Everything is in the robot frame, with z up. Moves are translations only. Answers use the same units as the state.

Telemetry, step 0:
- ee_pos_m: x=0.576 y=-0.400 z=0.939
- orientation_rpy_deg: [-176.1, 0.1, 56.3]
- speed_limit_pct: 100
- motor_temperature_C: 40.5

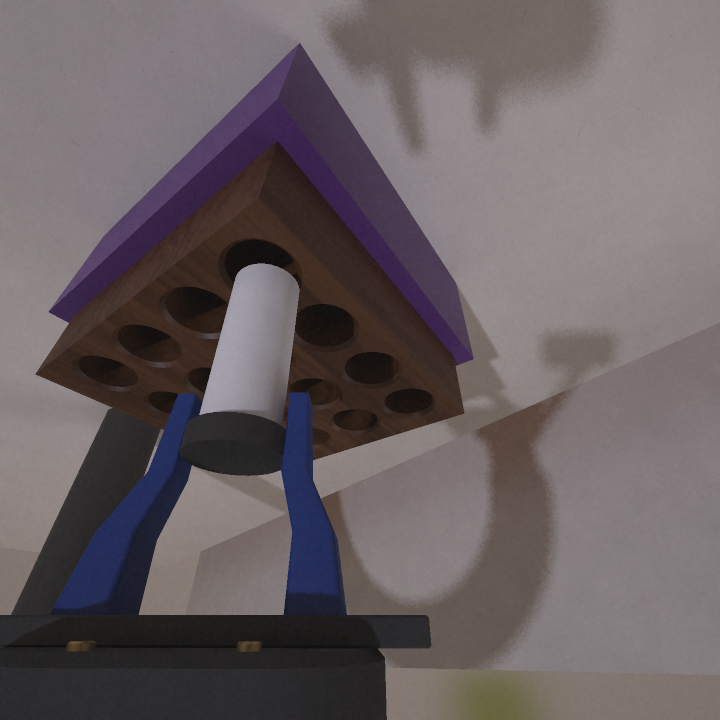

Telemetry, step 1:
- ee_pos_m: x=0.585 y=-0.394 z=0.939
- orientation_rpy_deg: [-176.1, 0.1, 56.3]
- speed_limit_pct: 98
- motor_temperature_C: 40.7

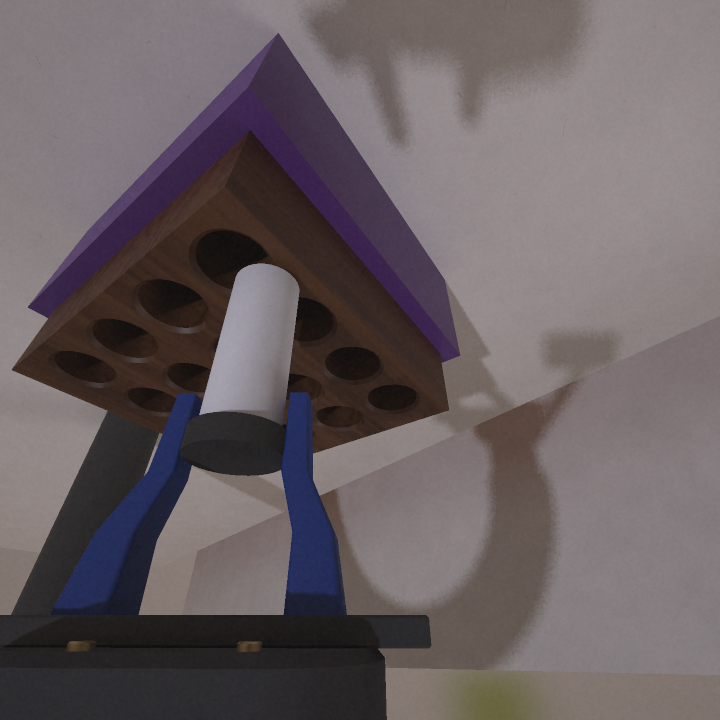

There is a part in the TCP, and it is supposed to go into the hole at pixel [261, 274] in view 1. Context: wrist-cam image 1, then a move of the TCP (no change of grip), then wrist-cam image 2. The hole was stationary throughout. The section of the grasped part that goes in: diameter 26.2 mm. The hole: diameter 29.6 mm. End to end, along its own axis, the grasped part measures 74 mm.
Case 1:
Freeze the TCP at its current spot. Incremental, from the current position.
x=0.000 y=0.000 z=0.000

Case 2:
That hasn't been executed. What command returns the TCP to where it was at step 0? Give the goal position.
x=0.576 y=-0.400 z=0.939

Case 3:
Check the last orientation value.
[-176.1, 0.1, 56.3]
